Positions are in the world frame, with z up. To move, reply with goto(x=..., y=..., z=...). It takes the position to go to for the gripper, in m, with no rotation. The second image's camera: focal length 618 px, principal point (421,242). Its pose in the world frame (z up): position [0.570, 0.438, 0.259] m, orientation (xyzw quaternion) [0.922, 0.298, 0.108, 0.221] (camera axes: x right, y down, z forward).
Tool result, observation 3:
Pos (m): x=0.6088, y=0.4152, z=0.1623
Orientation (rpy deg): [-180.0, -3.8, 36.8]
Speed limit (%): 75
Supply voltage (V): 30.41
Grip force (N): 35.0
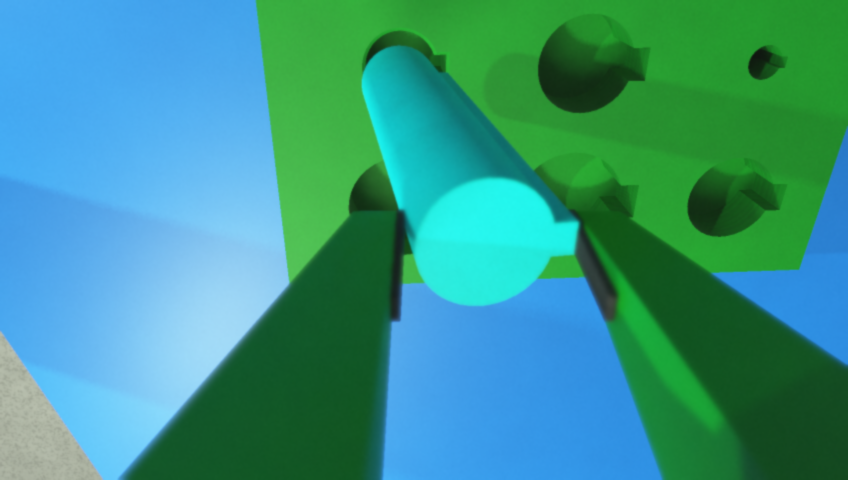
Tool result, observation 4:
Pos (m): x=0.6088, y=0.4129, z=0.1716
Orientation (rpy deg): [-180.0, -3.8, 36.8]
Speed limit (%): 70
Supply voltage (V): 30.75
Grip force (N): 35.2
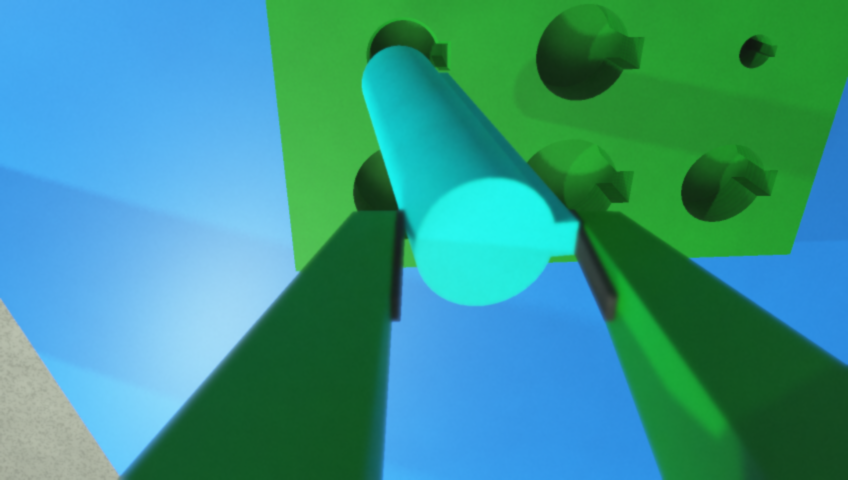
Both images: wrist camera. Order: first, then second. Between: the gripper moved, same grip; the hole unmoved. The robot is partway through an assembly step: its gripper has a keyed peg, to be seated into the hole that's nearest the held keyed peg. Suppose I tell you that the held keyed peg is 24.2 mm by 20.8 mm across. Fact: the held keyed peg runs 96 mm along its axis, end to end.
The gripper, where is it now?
x=0.6088, y=0.4129, z=0.1716
